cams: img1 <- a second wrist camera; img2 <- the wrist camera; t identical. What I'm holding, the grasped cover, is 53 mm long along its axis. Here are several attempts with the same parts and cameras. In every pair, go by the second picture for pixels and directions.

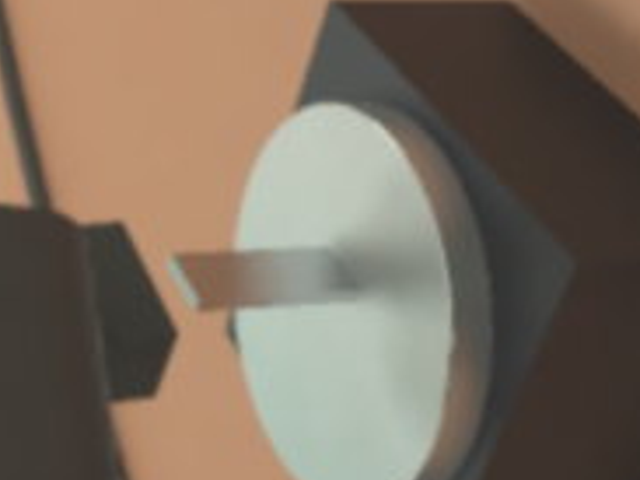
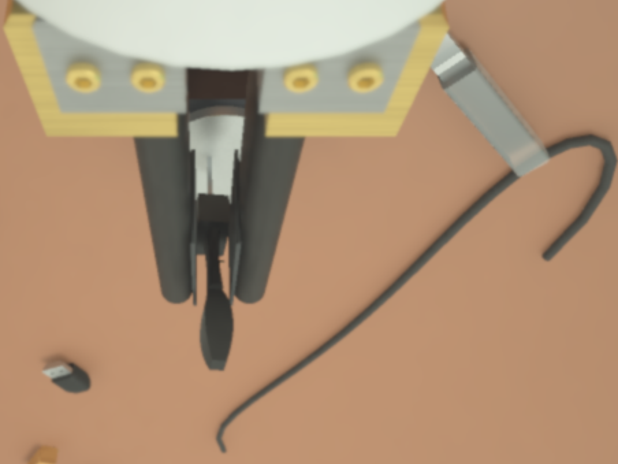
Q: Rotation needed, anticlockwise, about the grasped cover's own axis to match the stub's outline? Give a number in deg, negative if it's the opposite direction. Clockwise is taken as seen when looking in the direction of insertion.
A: 7.7
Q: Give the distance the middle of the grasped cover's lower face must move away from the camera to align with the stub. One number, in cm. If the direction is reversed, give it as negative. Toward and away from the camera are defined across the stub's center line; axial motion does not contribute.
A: 0.34
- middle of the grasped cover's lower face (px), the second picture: (210, 211)
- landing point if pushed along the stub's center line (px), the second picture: (209, 196)

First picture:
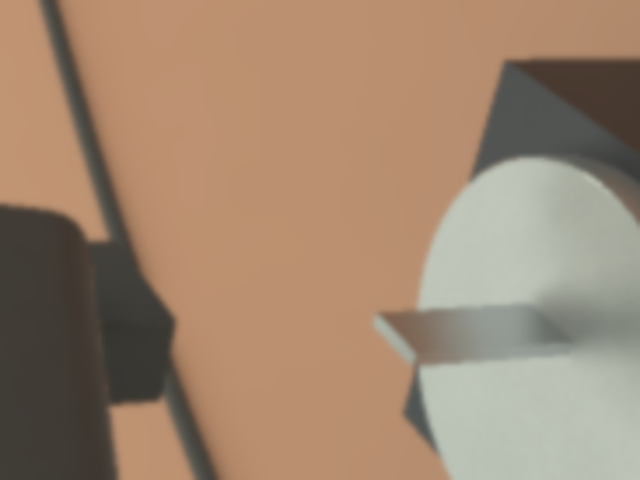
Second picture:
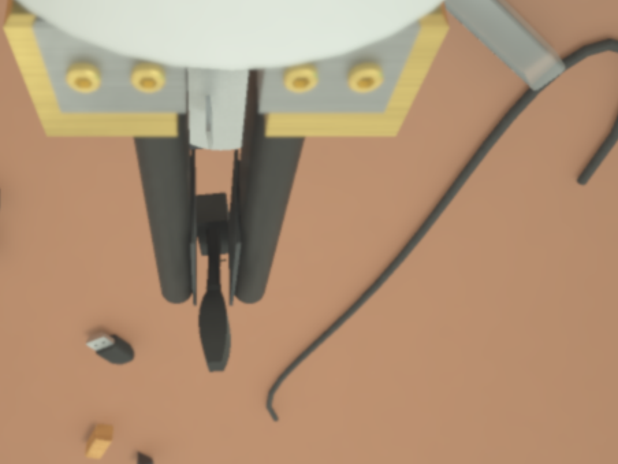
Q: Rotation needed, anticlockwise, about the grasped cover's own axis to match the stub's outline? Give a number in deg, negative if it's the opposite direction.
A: -0.3
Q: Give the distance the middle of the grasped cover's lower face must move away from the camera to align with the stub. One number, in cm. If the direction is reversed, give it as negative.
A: -0.66
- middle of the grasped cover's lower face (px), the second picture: (213, 210)
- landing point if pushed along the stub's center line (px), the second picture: (212, 155)
